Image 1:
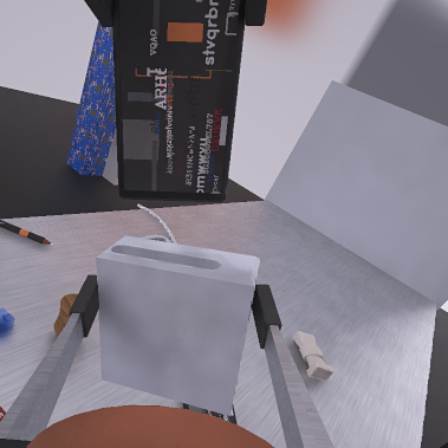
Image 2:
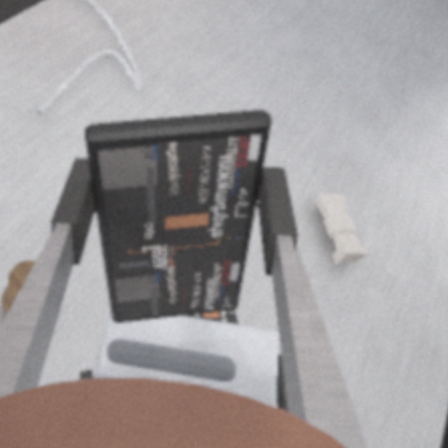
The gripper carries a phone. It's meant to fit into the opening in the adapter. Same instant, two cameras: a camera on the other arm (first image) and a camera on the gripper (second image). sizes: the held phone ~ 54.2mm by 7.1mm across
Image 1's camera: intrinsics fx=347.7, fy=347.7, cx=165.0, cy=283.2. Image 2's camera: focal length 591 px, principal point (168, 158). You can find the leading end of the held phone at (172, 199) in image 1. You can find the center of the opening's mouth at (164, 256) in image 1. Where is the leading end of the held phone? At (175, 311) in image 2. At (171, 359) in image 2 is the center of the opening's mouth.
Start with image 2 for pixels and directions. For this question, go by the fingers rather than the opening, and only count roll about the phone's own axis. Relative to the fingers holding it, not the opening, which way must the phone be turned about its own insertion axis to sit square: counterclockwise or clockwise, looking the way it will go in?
Clockwise
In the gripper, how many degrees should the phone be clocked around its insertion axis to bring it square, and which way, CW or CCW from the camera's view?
10.7° CW
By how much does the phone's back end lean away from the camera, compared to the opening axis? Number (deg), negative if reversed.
-1.2
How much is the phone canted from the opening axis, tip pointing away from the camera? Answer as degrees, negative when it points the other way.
1.2
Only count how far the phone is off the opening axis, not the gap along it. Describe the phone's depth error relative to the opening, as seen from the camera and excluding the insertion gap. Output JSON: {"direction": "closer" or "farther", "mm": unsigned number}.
{"direction": "farther", "mm": 9}
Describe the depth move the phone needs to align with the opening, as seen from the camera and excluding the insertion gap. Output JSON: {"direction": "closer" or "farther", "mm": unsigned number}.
{"direction": "closer", "mm": 9}
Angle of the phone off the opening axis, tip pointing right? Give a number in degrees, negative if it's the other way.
1.0
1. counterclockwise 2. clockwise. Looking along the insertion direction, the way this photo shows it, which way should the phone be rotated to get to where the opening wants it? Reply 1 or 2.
2
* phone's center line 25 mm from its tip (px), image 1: (173, 147)
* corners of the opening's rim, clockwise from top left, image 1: (107, 251), (117, 244), (222, 261), (217, 270)
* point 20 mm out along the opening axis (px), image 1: (166, 218)
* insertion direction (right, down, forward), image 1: [-0.05, 0.89, 0.45]
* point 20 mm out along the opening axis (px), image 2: (172, 339)
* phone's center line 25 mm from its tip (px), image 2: (175, 280)
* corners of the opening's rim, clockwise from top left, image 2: (110, 336), (237, 358), (235, 384), (104, 361)
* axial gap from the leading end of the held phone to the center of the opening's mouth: 27 mm
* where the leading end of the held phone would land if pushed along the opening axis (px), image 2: (173, 340)
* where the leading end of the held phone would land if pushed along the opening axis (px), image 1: (169, 250)
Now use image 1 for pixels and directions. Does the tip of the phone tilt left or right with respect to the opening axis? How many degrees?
1.2° right
